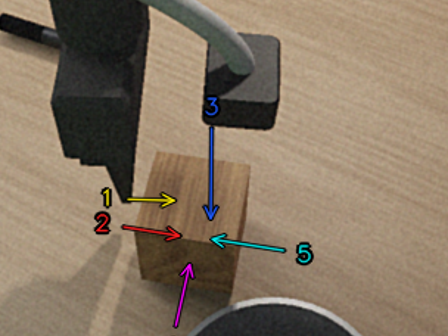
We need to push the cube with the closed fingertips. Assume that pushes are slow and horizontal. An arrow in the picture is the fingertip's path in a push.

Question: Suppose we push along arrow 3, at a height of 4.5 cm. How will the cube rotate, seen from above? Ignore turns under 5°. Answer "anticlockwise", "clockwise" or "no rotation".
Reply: clockwise
